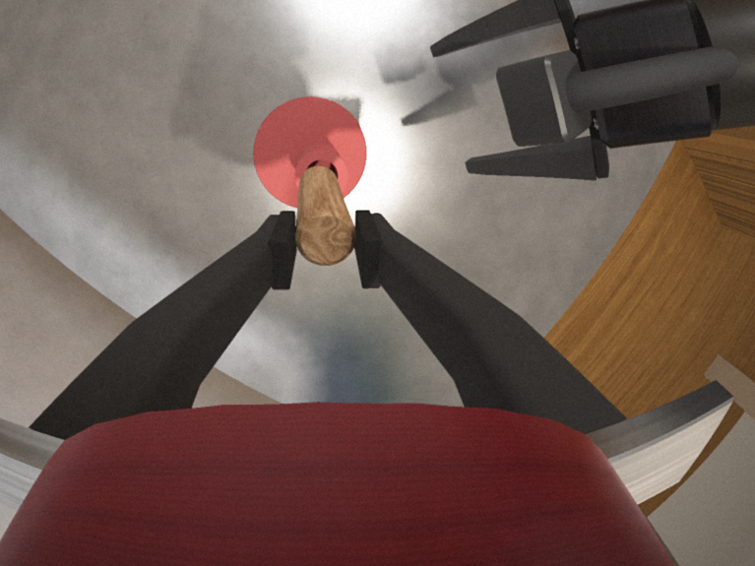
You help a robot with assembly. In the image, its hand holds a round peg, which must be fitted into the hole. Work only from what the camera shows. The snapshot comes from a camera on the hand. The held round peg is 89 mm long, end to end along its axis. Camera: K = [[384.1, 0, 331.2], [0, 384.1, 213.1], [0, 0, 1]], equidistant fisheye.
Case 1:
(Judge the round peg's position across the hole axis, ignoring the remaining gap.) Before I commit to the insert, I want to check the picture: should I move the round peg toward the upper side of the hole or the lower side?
Move it toward the lower side in the picture.
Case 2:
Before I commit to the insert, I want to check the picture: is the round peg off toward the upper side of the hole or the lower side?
It's off toward the upper side in the picture.
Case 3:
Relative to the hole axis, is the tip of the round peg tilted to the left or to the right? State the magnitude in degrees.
1 degree left
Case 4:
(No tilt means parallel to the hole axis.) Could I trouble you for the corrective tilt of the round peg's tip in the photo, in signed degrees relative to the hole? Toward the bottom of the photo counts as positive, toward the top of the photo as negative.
+2°
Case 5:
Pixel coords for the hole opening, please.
(321, 176)
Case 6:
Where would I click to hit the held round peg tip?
(318, 184)
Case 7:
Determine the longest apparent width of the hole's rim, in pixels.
33
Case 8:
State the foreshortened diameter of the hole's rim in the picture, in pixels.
33
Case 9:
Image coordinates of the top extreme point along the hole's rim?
(321, 159)
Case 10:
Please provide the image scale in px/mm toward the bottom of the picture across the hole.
1.5
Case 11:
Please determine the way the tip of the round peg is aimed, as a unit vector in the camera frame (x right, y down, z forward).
[-0.06, -0.30, 0.95]
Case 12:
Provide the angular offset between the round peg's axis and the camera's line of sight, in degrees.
13
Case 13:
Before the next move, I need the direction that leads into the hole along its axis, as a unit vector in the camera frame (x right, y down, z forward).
[-0.05, -0.26, 0.96]
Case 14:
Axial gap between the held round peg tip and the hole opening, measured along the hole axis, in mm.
Can't tell exactly from nearly end-on: probably 20 to 47 mm. A look from the side would settle it.
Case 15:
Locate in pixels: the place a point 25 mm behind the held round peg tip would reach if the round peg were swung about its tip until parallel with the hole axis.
(319, 193)
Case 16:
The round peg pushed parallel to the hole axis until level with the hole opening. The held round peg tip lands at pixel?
(317, 173)
